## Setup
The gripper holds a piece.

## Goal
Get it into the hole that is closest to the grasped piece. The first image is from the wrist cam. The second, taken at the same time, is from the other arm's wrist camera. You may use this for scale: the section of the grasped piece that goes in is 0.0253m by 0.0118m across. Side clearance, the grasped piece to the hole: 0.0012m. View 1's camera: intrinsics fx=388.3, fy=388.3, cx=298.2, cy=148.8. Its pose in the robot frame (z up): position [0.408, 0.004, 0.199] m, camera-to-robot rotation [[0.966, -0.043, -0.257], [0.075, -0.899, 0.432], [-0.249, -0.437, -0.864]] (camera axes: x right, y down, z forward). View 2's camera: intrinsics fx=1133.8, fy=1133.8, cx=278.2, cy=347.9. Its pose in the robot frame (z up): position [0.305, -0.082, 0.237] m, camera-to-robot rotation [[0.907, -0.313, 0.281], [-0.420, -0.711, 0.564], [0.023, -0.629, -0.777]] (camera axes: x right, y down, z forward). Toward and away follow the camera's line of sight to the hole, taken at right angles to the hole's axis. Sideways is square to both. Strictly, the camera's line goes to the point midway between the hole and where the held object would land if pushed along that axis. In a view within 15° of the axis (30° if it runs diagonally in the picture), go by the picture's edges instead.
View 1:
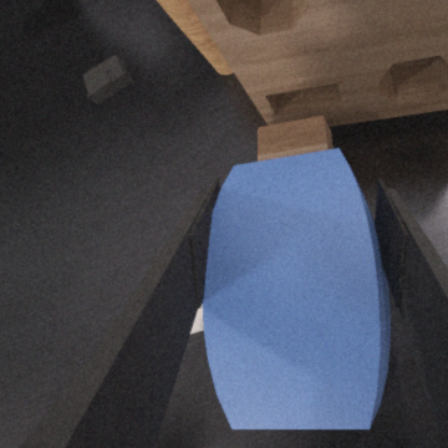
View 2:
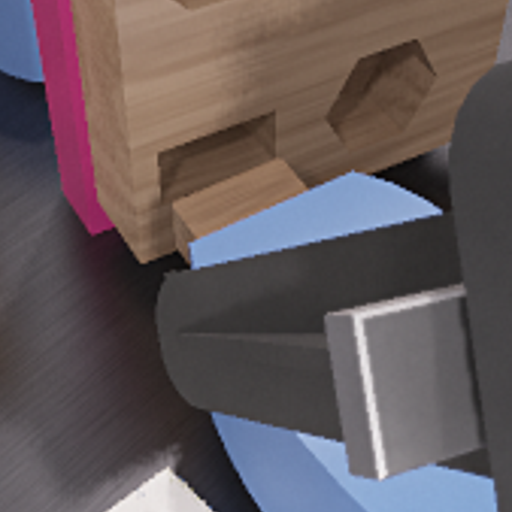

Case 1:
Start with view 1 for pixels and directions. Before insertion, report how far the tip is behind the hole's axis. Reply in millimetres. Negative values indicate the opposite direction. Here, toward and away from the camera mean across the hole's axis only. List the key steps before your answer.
View 1: tip at (294, 127), hole at (305, 100)
View 2: tip at (226, 199), hole at (218, 157)
Let g be the gap along the axis, d the offset away from view 1's camera, and s the offset to the right in view 1
s ≈ -4.2 mm
In view 1 it looks 10.2 mm out along the axis: 0.83 g + 0.56 d + 0.01 s = 10.2
In view 2 it looks -4.1 mm across the axis (right is positive): -0.66 d + 0.75 s = -4.1
Solving: g = 11.4 mm, d = 1.4 mm
Final answer: 1.4

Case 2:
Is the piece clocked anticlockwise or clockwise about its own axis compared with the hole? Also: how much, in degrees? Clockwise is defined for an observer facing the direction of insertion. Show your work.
Across its tip, its midline runs from (264, 133) to (325, 122)
Matched to the hole, that would run from (264, 133) to (326, 122)
So it's rolled about 2° anticlockwise
Final answer: Anticlockwise, 2°

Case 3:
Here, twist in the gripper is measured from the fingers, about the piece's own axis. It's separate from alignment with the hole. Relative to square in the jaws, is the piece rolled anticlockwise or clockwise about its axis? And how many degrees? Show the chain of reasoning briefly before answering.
Across its tip, its midline runs from (264, 133) to (325, 122)
Square in the fingers, that would run from (262, 129) to (326, 126)
So it's rolled about 16° anticlockwise
Final answer: Anticlockwise, 16°

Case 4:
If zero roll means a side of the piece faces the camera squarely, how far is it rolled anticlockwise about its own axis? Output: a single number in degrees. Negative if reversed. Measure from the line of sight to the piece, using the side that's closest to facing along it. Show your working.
Across its tip, its midline runs from (264, 133) to (325, 122)
Square to the camera, that would run from (262, 129) to (326, 126)
So it's rolled about 15° anticlockwise
Final answer: 15

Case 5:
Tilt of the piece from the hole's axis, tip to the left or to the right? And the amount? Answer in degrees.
Left, 2°

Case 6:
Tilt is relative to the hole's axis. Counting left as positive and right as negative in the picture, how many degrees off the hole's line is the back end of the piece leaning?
-2°

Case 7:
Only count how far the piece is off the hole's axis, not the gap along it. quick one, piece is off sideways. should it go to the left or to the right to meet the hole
to the right

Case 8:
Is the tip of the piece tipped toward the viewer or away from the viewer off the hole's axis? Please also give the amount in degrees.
Toward, 3°

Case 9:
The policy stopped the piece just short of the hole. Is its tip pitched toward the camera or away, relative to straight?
Its tip is pitched toward the camera.

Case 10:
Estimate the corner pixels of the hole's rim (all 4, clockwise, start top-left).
(264, 95), (337, 83), (343, 104), (276, 115)

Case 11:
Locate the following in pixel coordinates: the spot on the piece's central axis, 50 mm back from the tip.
(302, 265)

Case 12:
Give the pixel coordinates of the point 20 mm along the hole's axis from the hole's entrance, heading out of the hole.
(306, 146)

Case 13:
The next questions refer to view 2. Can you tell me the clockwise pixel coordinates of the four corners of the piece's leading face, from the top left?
(172, 202), (277, 157), (275, 196), (175, 239)

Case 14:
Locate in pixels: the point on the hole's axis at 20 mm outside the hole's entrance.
(266, 216)

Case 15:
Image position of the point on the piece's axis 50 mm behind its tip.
(364, 375)

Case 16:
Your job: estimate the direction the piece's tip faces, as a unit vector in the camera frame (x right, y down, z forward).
[-0.52, -0.70, 0.48]

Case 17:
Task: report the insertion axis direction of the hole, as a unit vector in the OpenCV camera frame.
[-0.51, -0.68, 0.53]

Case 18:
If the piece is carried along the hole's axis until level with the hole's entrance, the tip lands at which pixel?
(199, 165)

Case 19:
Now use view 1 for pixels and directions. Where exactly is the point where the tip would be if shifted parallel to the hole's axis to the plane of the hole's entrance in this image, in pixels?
(294, 102)
